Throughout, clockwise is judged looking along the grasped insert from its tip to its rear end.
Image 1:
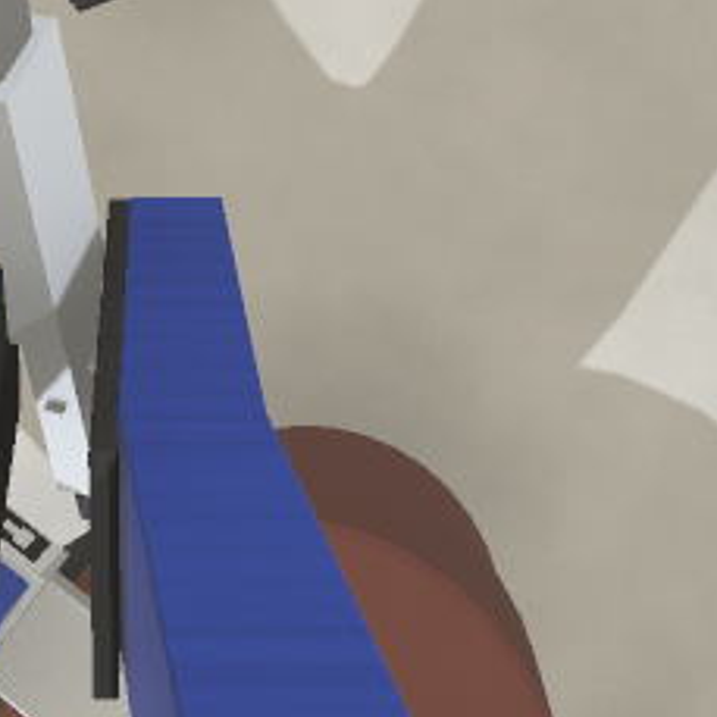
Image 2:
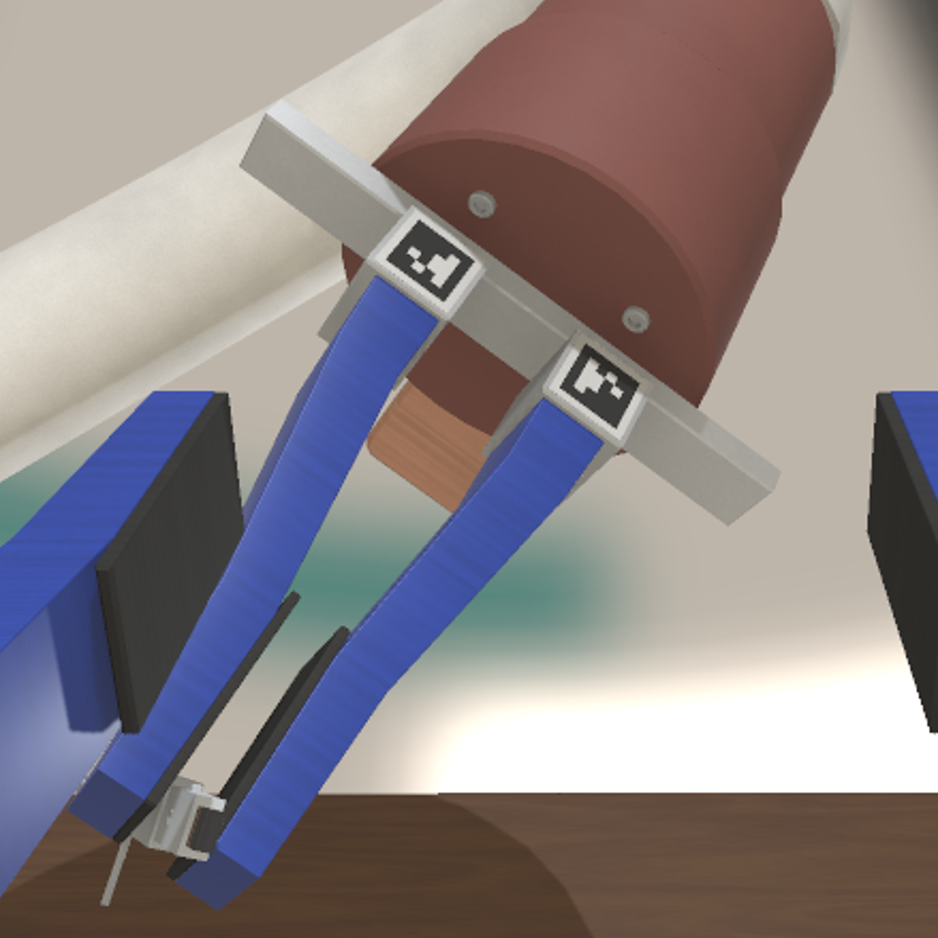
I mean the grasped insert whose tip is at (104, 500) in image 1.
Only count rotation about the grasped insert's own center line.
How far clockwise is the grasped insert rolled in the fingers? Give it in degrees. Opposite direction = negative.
-19
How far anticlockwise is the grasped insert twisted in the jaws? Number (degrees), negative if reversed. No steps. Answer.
+19
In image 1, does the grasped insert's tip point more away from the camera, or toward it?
Away
